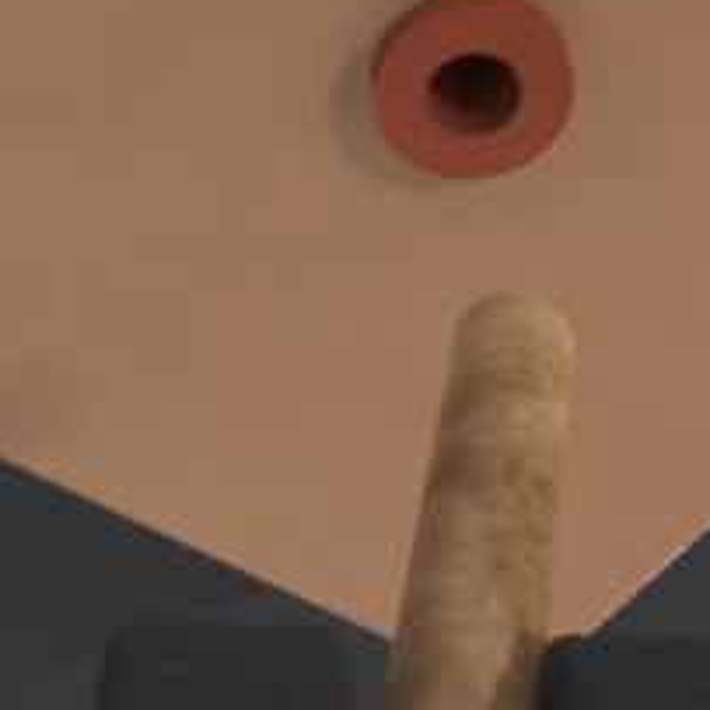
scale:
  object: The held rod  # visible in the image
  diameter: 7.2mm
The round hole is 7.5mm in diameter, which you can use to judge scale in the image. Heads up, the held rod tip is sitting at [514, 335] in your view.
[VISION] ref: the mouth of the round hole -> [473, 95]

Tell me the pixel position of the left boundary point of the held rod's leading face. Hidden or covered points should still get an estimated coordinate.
[471, 337]
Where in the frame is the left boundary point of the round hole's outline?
[425, 104]
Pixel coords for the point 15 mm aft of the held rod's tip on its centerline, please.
[492, 488]
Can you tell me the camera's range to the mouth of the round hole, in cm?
12.5 cm
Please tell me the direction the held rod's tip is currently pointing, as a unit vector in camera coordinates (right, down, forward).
[0.22, -0.47, 0.86]
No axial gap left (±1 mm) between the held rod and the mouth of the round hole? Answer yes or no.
no
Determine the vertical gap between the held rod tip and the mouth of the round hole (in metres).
0.0288
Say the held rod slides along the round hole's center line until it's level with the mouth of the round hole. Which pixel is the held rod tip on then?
[473, 97]
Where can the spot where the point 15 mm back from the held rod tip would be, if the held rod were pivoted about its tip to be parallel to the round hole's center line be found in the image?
[545, 511]
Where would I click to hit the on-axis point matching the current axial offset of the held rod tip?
[514, 333]
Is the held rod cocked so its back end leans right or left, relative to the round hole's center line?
left
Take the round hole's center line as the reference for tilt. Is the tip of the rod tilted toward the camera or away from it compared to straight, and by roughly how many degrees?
Away from the camera, 7°
